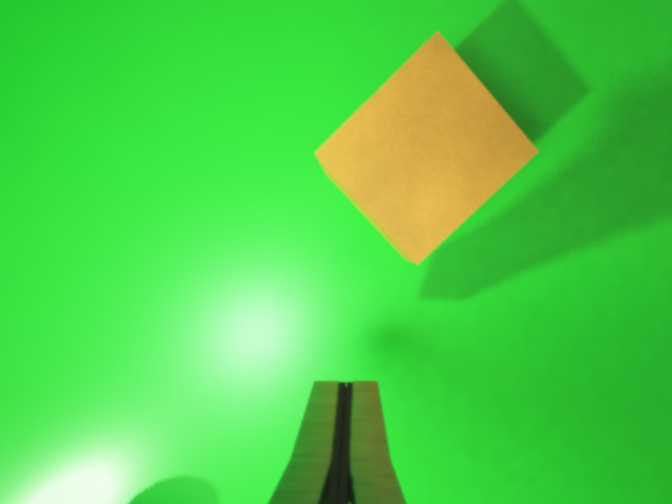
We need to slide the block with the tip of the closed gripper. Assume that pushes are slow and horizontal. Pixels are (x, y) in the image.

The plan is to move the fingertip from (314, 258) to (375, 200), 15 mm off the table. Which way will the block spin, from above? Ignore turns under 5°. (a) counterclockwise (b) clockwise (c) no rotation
c
